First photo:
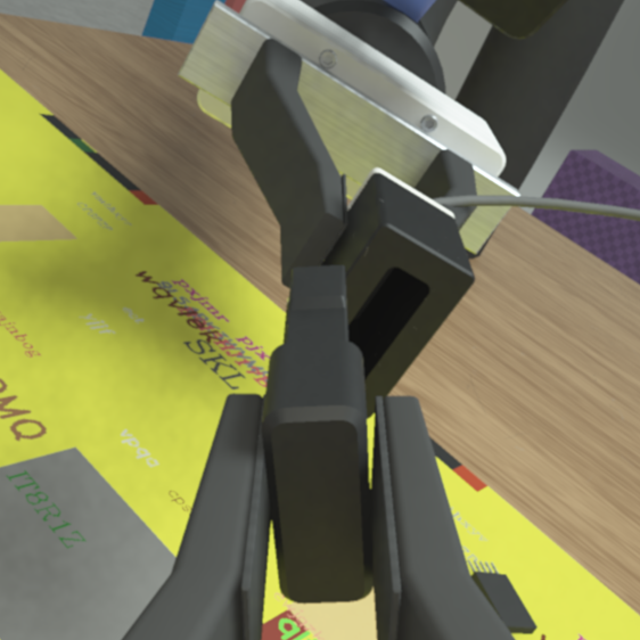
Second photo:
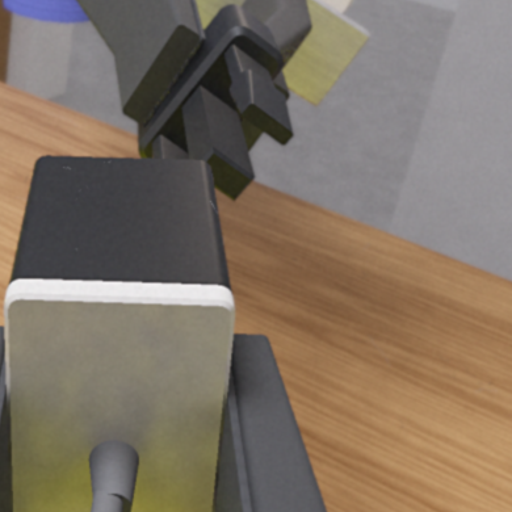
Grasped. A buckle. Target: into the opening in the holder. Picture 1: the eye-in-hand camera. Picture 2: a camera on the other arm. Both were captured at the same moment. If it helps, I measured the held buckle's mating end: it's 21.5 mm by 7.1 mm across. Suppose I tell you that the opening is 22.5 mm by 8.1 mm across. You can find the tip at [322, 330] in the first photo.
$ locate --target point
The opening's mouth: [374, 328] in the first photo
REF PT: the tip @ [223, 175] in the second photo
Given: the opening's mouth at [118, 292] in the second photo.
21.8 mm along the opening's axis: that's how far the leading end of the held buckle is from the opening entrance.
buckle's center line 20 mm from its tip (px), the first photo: [321, 409]
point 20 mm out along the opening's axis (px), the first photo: [380, 391]
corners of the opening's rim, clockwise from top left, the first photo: [391, 263], [433, 287], [358, 388], [318, 367]
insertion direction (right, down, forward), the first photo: [0.01, -0.50, 0.87]
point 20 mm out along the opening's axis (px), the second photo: [120, 213]
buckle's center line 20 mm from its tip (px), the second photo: [212, 120]
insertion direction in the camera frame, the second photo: [-0.02, 0.49, -0.87]
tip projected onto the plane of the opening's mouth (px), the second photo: [239, 257]
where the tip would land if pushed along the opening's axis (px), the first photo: [323, 266]

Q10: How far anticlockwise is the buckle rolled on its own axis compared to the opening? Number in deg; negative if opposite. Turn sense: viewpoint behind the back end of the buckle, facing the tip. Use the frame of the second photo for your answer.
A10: +35

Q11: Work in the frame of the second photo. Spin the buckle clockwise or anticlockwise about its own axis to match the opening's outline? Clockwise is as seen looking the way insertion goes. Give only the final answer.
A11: clockwise

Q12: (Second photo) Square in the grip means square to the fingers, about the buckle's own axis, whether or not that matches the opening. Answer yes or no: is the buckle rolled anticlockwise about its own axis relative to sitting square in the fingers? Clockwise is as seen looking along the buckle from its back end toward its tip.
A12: yes

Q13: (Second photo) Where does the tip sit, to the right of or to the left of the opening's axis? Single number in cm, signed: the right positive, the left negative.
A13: +1.36

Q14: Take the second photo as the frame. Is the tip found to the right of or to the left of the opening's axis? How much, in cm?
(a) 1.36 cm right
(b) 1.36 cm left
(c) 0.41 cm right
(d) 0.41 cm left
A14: a

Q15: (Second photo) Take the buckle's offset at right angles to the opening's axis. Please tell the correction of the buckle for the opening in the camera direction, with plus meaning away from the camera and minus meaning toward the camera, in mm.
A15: +3.3 mm

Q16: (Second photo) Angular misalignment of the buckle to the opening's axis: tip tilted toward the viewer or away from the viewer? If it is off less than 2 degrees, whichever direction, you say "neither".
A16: neither

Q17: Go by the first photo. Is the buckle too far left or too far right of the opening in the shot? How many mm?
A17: Left, 7.9 mm

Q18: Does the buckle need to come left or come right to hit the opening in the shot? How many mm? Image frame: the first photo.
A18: Right, 7.9 mm
